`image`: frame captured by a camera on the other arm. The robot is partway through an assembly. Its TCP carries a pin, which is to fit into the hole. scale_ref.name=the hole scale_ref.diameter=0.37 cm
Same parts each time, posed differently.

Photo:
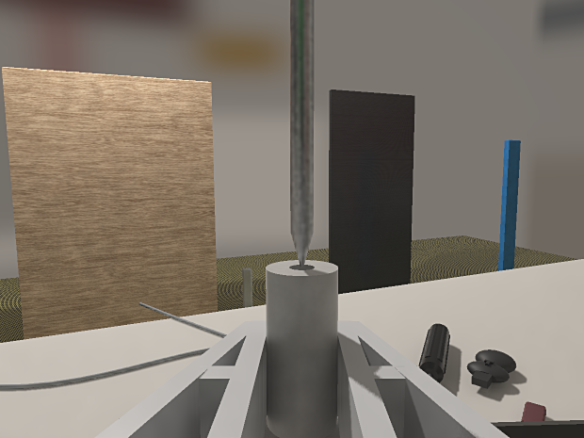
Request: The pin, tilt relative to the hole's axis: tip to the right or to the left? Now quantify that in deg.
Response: 0 degrees
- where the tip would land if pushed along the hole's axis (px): (302, 267)
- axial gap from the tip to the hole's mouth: 0.1 mm

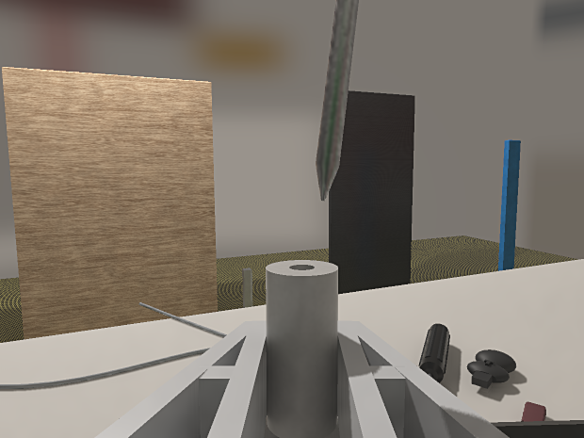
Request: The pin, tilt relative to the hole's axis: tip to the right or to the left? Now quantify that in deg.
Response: 7 degrees left
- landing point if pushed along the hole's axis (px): (322, 270)
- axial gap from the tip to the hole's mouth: 9.8 mm
